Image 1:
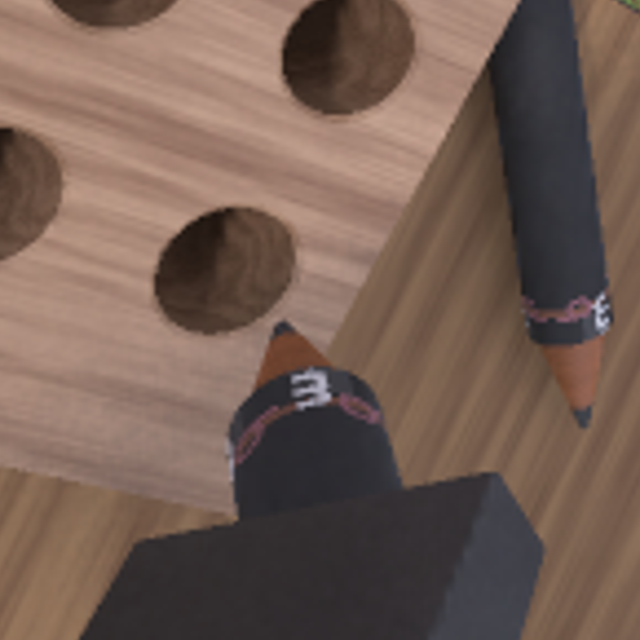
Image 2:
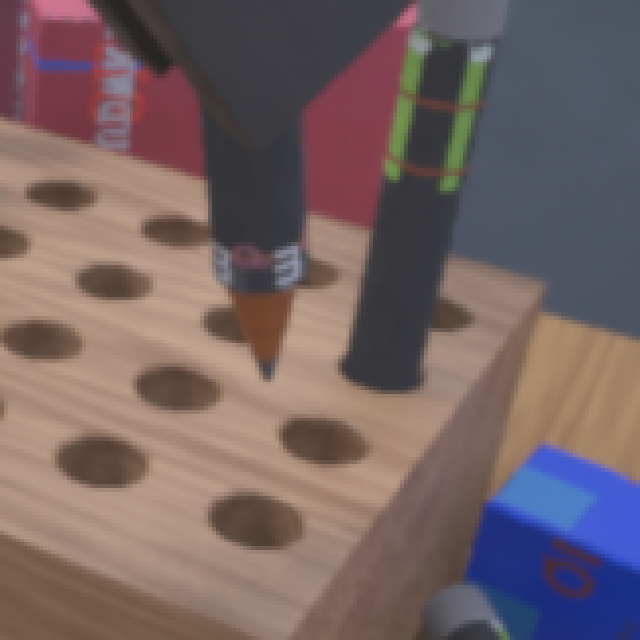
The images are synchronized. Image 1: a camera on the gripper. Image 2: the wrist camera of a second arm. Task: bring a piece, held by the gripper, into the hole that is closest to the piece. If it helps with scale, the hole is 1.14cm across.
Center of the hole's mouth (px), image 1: [228, 273]
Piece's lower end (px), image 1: [282, 326]
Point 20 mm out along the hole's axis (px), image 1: [307, 373]
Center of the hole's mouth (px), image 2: [257, 518]
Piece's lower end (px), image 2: [267, 379]
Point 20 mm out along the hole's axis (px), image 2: [283, 373]
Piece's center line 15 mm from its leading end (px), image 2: [261, 266]
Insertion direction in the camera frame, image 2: [-0.08, 0.82, 0.56]
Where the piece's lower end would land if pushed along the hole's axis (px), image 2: [246, 502]
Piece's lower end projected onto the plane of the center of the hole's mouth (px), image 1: [215, 242]
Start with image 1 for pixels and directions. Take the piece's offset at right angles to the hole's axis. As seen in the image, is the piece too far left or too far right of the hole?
Too far left
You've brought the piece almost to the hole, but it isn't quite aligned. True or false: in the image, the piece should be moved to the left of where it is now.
False
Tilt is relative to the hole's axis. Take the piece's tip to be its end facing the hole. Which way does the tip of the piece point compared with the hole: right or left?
Right
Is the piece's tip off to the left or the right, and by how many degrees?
The right, 12°
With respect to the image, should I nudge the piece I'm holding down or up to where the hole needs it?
down
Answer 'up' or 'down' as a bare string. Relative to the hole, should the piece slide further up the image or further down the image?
down
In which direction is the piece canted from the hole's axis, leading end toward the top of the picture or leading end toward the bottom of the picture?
Up
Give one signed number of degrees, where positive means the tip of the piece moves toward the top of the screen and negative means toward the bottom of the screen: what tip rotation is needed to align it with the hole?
-3
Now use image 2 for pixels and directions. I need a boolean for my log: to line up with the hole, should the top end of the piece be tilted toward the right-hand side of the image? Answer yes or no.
yes
